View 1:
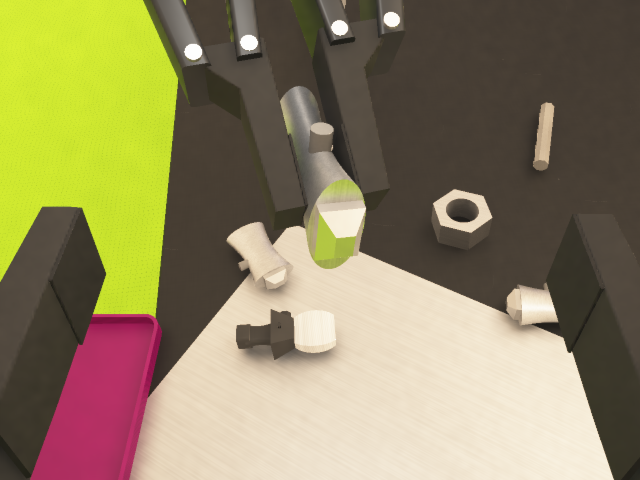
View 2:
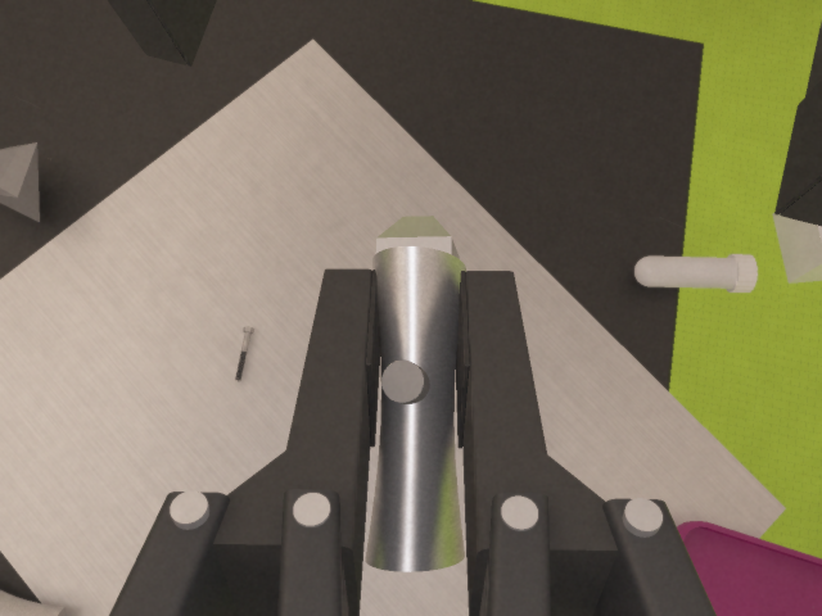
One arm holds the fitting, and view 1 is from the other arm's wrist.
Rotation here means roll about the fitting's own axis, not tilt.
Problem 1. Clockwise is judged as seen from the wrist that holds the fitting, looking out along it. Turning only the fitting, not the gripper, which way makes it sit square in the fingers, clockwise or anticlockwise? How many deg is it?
8 degrees clockwise

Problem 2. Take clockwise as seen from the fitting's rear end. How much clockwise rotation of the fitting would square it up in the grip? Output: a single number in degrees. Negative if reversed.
8

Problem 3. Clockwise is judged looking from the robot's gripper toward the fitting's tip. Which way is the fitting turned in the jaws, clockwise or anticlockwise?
Anticlockwise
